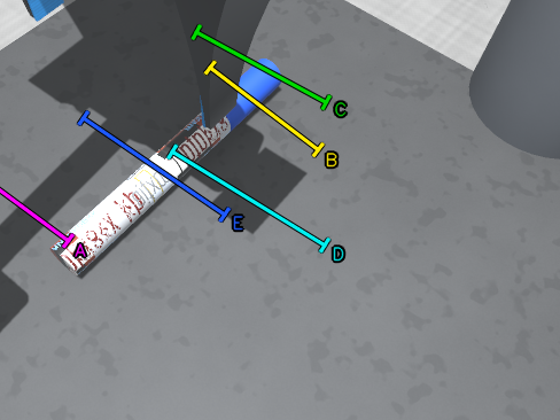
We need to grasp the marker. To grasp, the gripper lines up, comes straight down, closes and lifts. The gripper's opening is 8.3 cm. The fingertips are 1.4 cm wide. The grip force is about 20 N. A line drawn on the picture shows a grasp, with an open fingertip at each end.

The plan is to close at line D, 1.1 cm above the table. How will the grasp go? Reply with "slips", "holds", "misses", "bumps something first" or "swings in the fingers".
bumps something first
